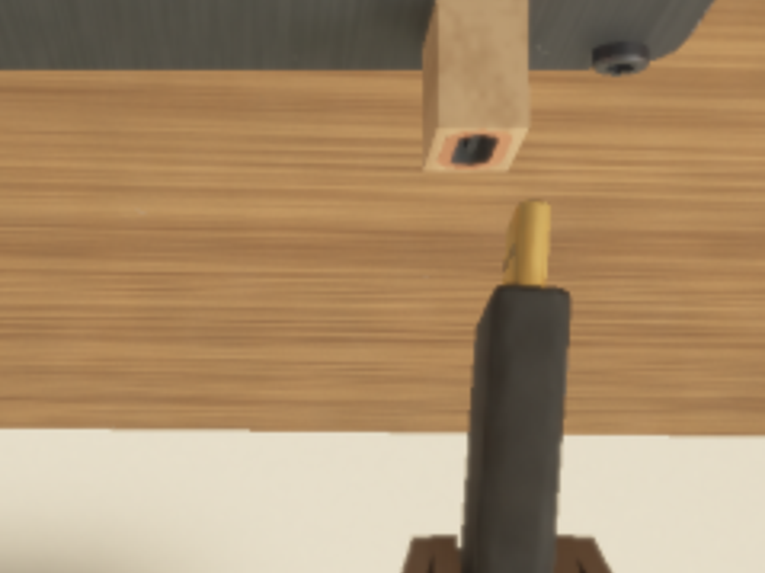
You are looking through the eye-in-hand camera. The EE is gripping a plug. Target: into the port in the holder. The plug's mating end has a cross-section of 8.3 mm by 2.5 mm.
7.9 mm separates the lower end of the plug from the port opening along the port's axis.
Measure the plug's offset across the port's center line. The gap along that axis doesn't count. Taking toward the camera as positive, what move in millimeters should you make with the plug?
-10.0 mm

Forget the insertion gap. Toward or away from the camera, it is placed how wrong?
Too much toward the camera

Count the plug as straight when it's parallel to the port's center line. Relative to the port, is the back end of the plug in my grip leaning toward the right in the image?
No

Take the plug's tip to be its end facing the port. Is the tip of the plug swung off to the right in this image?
Yes.

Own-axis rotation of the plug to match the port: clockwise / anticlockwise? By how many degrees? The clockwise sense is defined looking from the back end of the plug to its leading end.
0.0°
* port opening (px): (474, 150)
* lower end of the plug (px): (528, 215)
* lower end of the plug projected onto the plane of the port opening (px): (528, 111)
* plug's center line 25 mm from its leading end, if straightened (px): (530, 549)
